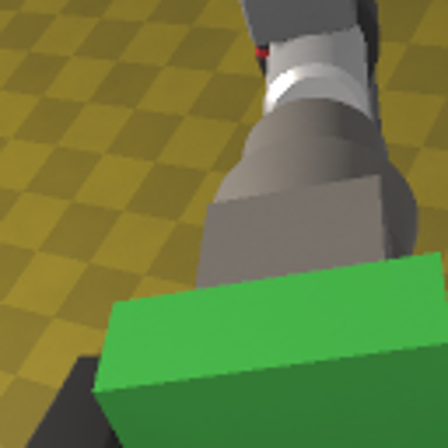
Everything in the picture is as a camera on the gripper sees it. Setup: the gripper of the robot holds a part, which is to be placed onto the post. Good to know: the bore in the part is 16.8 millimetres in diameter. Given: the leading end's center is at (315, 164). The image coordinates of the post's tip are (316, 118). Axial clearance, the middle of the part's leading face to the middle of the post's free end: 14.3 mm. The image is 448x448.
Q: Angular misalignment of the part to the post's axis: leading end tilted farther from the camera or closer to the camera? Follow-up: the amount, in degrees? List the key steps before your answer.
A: If it were straight, the part would be seen about 33° from end-on
It's seen about 33° from end-on
Its tail end leans 33 - 33 = 0°
Answer: 0°
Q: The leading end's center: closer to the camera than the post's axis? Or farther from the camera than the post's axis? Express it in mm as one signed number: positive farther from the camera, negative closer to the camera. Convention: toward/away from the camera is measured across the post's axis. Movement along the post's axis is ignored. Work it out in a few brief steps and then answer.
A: Leading end at (315, 164), post at (316, 118)
Gap along the axis ≈ 14.3 mm
Pushed straight on, it lands at (316, 111)
Its miss has a component of 6.9 px closer to the camera
Scale that way ≈ 5.93 px/mm
Offset = 6.9 / 5.93 = 1.2 mm
Answer: -1.2
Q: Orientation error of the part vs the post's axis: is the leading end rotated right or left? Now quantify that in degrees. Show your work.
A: Leading end at (315, 164)
50 mm back along its center line: (312, 428)
If it were straight, that would be at (312, 428)
The difference has a component of 0.2 px left
At about 9.42 px/mm, that's 0.2 / 9.42 = 0.0 mm
Its tail end leans asin(0.0 / 50) = 0° that way
Answer: 0°
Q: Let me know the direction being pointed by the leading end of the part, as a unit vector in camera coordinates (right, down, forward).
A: [0.01, -0.75, 0.66]
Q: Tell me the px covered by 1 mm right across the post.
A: 6.5
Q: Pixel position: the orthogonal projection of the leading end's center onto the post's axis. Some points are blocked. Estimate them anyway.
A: (316, 171)
